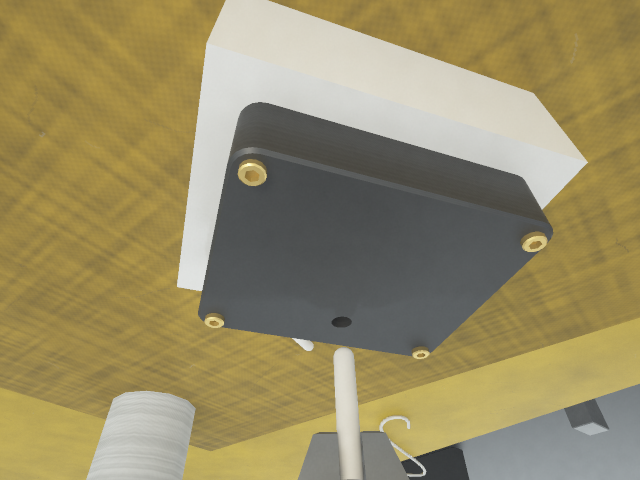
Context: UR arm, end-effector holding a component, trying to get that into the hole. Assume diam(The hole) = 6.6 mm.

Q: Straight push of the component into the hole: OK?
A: Yes. It's lined up and straight, so guide it straight in.

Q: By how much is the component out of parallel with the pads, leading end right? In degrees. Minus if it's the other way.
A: 0
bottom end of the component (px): [343, 348]
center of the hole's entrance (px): [341, 322]
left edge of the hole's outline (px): [331, 322]
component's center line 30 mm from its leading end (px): [350, 456]
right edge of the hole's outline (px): [351, 321]
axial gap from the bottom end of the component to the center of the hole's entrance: 9 mm
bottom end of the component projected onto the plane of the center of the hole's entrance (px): [341, 322]
